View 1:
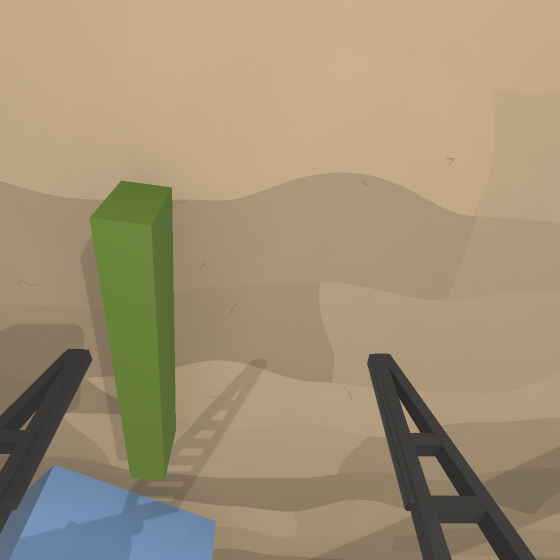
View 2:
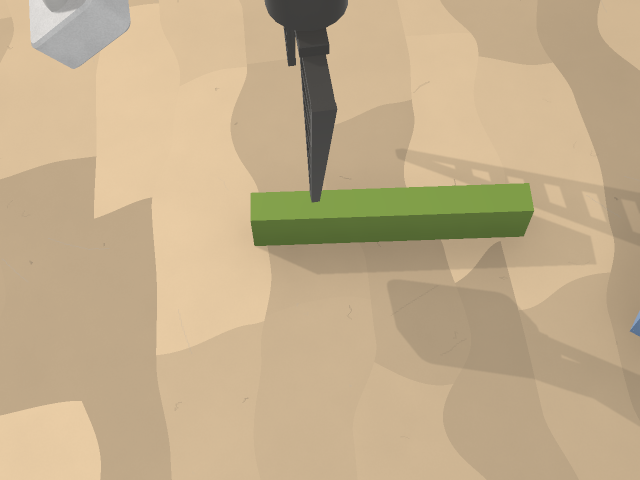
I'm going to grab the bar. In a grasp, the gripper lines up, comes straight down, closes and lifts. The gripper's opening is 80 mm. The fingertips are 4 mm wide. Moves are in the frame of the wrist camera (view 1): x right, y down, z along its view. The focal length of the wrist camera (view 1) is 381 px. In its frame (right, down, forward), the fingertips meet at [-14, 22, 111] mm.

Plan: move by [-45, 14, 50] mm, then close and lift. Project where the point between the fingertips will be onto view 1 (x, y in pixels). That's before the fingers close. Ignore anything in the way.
[140, 366]

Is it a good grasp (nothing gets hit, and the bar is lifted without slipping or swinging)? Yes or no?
Yes

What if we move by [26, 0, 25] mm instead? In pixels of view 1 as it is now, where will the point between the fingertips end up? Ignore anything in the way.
[314, 342]
